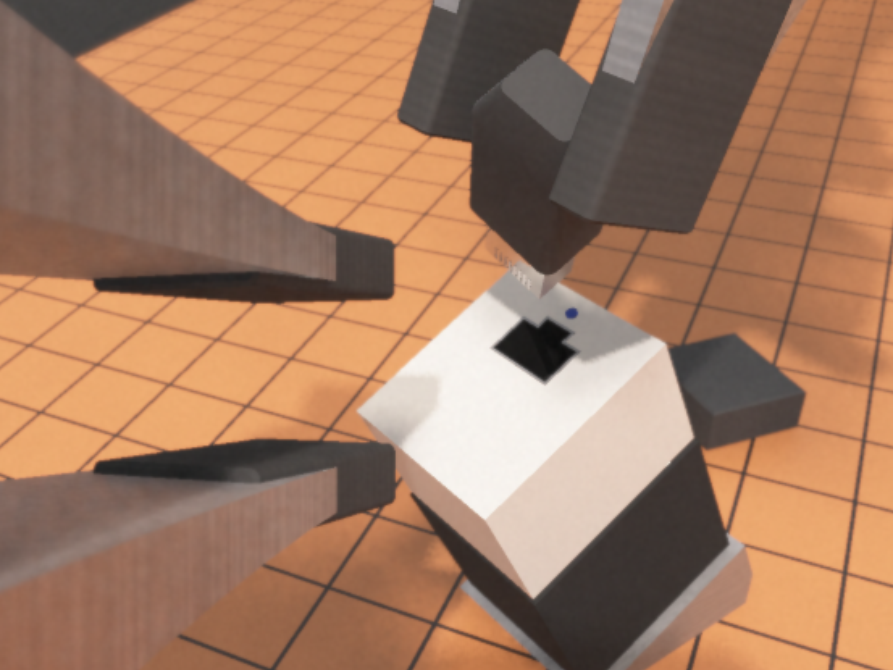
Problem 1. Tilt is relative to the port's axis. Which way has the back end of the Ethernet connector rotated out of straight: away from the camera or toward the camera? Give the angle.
Toward the camera, 25°
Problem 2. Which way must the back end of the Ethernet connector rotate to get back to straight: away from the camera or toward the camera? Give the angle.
Away from the camera, 25°
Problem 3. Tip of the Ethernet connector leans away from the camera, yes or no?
Yes
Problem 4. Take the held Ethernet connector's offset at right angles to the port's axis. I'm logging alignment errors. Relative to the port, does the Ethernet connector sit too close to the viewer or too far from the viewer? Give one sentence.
It sits too far from the viewer.
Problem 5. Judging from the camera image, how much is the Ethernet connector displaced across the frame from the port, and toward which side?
4 mm toward the right
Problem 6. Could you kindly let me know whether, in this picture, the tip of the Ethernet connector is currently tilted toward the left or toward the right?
The tip is tilted toward the left.
